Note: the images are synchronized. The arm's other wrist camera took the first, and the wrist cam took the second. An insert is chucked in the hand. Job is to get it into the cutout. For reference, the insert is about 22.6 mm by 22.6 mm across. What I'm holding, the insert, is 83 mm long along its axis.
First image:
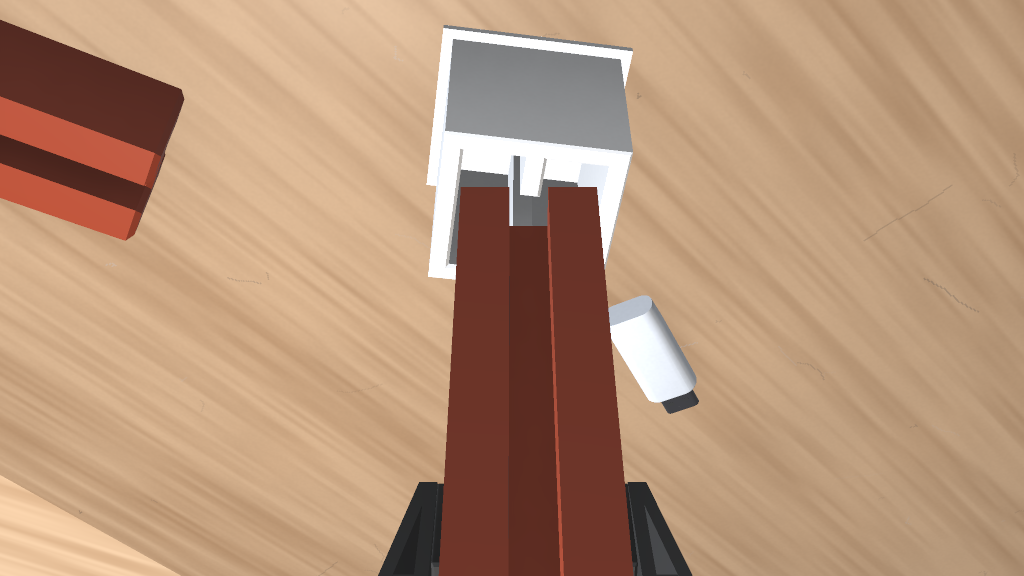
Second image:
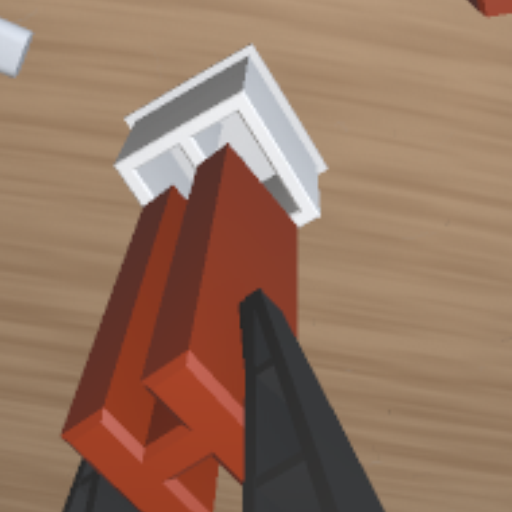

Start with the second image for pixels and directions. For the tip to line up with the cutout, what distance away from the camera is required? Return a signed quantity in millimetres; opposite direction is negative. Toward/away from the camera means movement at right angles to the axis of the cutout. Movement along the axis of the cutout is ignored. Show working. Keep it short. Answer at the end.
The second image: tip at [220, 213], cutout at [217, 190]
The first image: tip at [528, 236], cutout at [526, 218]
Let g be the gap along the axis, d the offset away from the second image's camera, and s the offset to the right in the second image
s ≈ 1.5 mm
In the second image it looks 4.5 mm out along the axis: 0.37 g + 0.93 d - 0.01 s = 4.5
In the first image it looks 3.1 mm out along the axis: 0.6 g - 0.52 d - 0.61 s = 3.1
Solving: g = 8.1 mm, d = 1.6 mm
Final answer: -1.6
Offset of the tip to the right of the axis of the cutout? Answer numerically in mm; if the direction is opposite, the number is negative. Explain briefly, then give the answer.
Tip at [220, 213], cutout at [217, 190]
Gap along the axis ≈ 8.1 mm
Pushed straight in, it lands at [222, 199]
Its miss has a component of 7.0 px to the right
Scale that way ≈ 4.67 px/mm
Offset = 7.0 / 4.67 = 1.5 mm
Final answer: 1.5
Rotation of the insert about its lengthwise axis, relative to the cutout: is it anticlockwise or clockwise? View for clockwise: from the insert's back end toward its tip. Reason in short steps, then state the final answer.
Across its tip, its midline runs from [189, 177] to [250, 248]
Matched to the cutout, that would run from [194, 173] to [245, 251]
So it's rolled about 8° anticlockwise
Final answer: Anticlockwise
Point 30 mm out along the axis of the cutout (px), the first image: [527, 331]
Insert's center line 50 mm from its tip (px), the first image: [531, 453]
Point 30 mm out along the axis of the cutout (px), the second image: [206, 249]
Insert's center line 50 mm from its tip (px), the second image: [199, 333]
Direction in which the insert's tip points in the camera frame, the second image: [0.10, -0.51, 0.85]
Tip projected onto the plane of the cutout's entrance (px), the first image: [527, 208]
